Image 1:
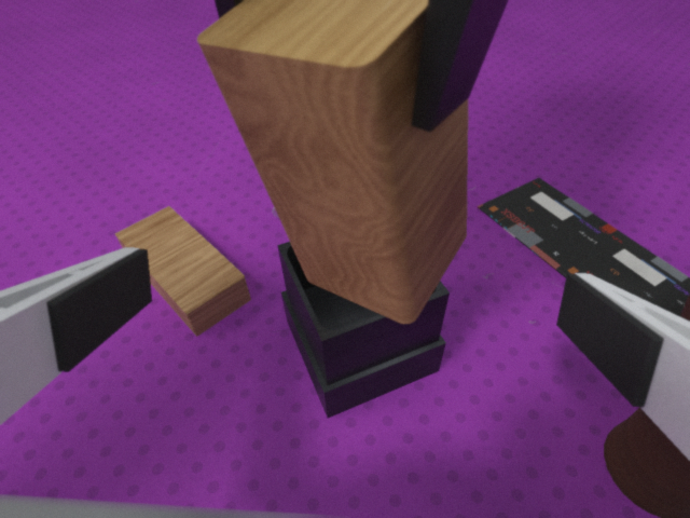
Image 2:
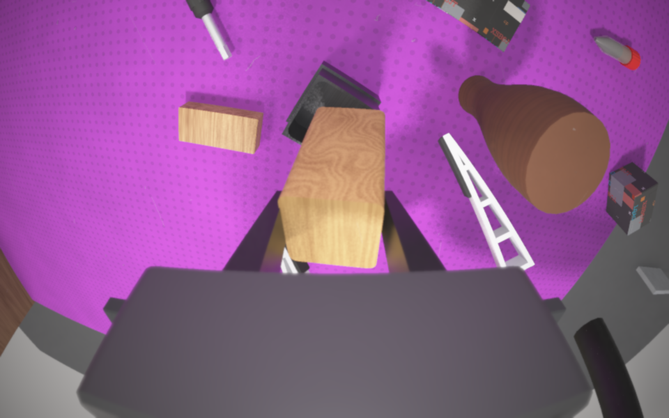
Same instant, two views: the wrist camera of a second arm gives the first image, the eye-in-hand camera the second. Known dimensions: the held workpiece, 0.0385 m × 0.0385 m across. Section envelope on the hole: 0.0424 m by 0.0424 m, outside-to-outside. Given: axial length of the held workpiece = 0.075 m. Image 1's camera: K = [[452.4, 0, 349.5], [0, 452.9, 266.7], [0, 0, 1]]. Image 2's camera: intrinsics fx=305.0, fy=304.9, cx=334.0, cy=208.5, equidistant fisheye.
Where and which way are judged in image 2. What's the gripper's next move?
Tilt the held workpiece's tail end 5° to the right and 10° toward the viewer, pivoting on its tip. Turn it 33° clockwise, as seen from its tail end. Move the held workpiece 12.4 mm to the left and 2.4 mm toward the viewer. Then push it straight in.
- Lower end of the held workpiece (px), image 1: (386, 254)
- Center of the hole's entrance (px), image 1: (358, 267)
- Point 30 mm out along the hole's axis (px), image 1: (358, 201)
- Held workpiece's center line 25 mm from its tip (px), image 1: (373, 196)
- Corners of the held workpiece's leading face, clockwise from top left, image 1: (366, 197), (470, 230), (411, 328), (302, 279)
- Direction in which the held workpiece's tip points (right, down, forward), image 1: [0.19, 0.60, 0.78]
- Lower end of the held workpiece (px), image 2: (350, 138)
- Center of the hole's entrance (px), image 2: (330, 123)
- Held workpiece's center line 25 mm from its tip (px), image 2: (345, 162)
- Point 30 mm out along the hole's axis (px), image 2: (327, 141)
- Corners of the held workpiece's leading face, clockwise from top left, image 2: (315, 106), (385, 110), (380, 167), (318, 163)
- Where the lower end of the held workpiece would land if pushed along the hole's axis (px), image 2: (350, 128)
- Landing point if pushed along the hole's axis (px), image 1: (384, 288)
